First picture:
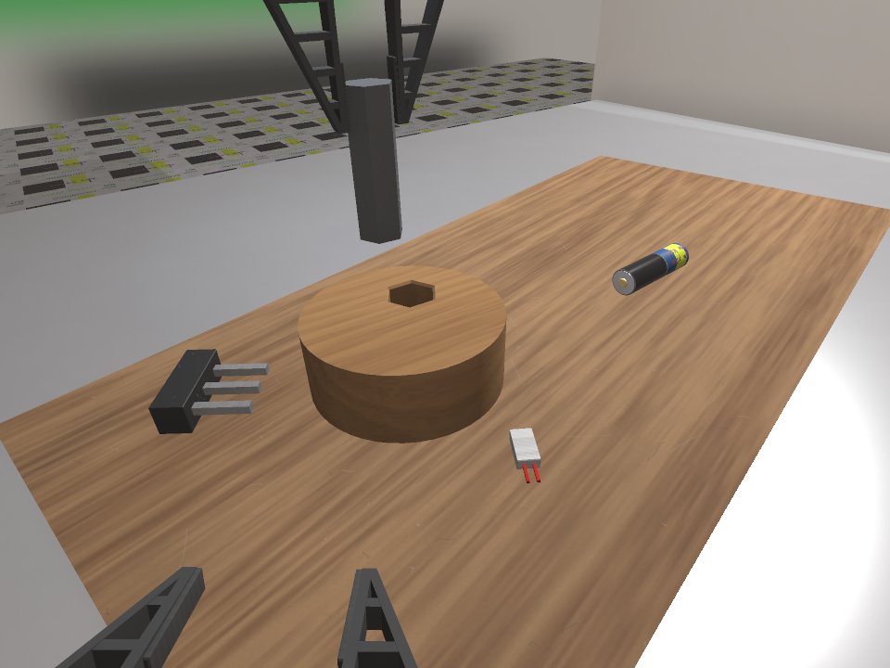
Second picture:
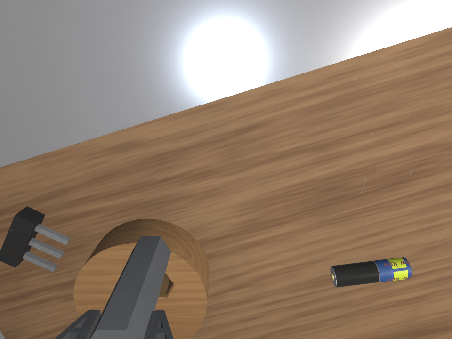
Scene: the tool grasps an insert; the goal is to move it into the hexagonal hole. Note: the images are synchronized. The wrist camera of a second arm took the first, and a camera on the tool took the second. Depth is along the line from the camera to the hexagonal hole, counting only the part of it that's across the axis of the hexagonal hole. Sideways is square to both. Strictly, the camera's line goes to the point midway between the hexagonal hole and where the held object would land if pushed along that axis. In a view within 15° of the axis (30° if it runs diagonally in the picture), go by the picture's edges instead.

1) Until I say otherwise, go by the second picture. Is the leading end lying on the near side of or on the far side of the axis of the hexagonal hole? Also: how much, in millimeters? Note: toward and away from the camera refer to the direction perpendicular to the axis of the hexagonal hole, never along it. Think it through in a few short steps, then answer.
The second picture: leading end at (151, 251), hexagonal hole at (155, 285)
The first picture: leading end at (381, 234), hexagonal hole at (410, 293)
Let g be the gap along the axis, d the offset away from the second picture's camera, and s the offset to the right in the second picture
s ≈ -8.1 mm
In the second picture it looks -15.9 mm out along the axis: 0.63 g + 0.77 d + 0.02 s = -15.9
In the first picture it looks 27.2 mm out along the axis: 0.87 g - 0.48 d + 0.05 s = 27.2
Solving: g = 14.1 mm, d = -32.0 mm
Answer: Near side, 32.0 mm
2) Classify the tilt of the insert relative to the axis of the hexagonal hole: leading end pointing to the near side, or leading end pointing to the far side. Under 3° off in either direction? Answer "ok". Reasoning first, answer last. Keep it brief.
Leading end at (151, 251)
50 mm back along its center line: (124, 322)
If it were straight, that would be at (124, 322)
The difference has a component of 0.2 px to the near side
At about 2.05 px/mm, that's 0.2 / 2.05 = 0.1 mm
Its back end leans asin(0.1 / 50) = 0° that way
Answer: ok
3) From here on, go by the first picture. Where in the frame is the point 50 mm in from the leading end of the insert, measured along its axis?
(370, 118)
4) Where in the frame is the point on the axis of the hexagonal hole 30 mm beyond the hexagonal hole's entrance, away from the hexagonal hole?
(405, 225)
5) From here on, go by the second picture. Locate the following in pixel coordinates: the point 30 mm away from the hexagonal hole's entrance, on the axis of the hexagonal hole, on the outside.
(143, 323)
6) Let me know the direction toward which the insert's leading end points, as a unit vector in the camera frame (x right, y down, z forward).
[-0.01, -0.31, 0.95]
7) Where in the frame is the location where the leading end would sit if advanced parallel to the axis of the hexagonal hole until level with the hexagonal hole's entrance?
(156, 237)
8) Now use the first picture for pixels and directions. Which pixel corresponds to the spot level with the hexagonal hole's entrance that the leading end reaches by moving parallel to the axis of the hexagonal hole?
(384, 262)
